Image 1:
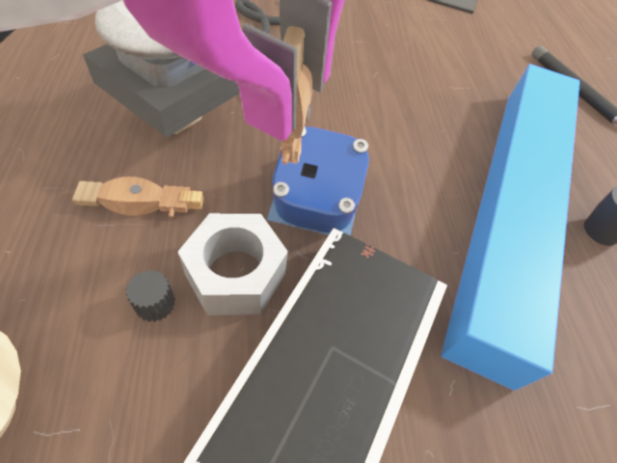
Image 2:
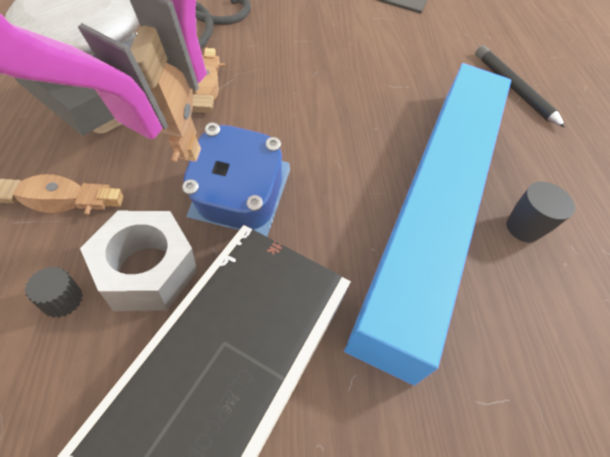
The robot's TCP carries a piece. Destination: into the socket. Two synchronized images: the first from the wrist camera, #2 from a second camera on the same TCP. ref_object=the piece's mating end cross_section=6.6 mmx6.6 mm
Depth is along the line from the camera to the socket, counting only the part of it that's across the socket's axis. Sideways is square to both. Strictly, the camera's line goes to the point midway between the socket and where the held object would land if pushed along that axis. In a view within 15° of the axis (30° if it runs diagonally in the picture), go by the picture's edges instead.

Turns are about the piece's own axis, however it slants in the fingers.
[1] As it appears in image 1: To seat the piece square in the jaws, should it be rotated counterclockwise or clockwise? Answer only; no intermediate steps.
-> Clockwise
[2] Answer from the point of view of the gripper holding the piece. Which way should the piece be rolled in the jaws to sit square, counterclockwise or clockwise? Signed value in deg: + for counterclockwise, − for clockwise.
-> -17
